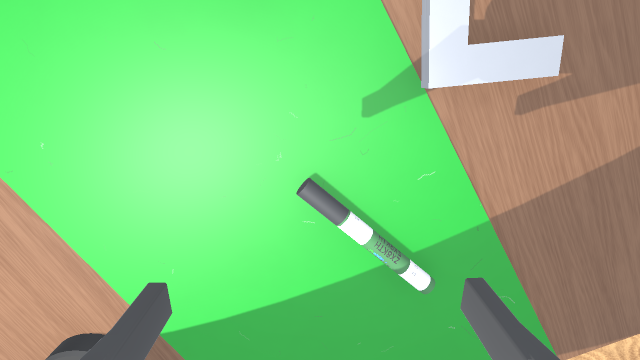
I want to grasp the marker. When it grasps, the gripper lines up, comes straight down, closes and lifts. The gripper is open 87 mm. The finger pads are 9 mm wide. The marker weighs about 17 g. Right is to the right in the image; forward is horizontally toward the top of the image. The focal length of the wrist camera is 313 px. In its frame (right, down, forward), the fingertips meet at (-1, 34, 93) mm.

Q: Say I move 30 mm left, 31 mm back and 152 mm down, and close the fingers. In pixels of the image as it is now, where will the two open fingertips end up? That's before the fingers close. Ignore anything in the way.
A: (222, 200) and (333, 199)

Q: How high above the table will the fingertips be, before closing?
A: 4 mm

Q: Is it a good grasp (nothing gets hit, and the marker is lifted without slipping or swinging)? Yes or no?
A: No
